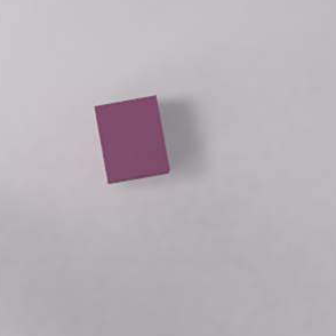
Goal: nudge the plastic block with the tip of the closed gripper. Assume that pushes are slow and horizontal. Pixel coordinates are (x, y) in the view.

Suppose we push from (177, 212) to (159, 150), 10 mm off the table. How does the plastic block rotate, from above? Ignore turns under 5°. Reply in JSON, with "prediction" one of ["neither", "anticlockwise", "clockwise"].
{"prediction": "anticlockwise"}
